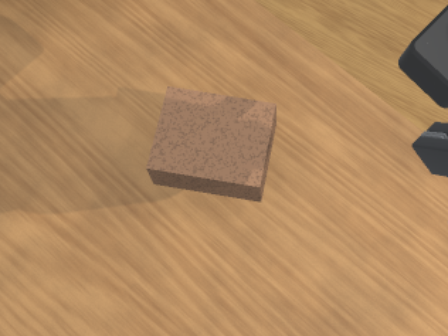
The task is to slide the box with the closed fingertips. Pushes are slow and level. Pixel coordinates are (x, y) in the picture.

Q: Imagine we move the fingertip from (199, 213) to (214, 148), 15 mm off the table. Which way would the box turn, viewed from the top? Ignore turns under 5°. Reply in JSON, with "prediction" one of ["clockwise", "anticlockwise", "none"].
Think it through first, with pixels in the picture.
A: In the picture, it goes mostly up.
The center of mass is at (214, 144).
The push's line passes through the center of mass.
Pushing up, through the center of mass, slides it with almost no turn.
Answer: {"prediction": "none"}
